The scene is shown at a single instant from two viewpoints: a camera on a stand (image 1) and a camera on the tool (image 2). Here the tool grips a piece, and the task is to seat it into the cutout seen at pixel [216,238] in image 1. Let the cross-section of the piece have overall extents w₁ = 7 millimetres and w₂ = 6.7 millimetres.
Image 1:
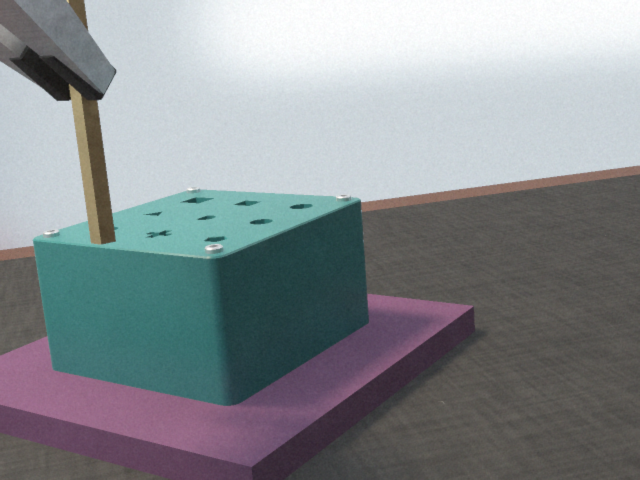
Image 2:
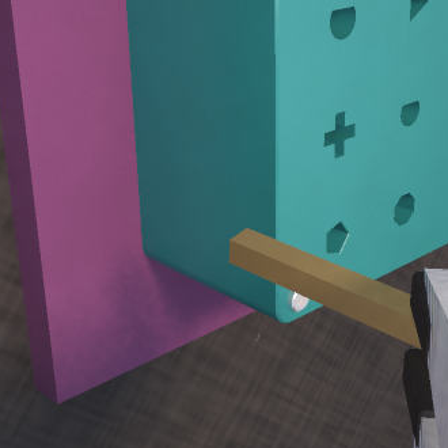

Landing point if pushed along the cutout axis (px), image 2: (215, 236)
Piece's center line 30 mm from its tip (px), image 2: (371, 303)
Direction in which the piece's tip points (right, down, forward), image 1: [0.08, 0.97, 0.24]
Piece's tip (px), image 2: (241, 247)
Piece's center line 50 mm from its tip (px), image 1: (79, 58)
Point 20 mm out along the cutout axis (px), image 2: (412, 268)
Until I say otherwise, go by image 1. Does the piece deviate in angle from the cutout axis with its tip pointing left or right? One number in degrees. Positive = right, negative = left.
0.0
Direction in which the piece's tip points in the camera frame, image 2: [-0.70, -0.29, 0.66]
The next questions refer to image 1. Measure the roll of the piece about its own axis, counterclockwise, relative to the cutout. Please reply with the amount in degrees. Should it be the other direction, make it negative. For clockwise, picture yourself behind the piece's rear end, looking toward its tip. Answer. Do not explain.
-4.0
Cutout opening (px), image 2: (336, 239)
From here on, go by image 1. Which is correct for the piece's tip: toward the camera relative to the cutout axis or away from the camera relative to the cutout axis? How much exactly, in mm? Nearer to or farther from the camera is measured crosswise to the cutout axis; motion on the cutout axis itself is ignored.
Toward, 16.7 mm
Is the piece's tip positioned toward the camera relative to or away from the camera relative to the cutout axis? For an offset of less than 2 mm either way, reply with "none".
Toward
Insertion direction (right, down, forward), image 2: [-0.70, -0.29, 0.66]
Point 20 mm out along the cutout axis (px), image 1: (209, 173)
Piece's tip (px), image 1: (104, 241)
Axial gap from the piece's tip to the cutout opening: 6.9 mm
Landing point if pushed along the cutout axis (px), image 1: (107, 265)
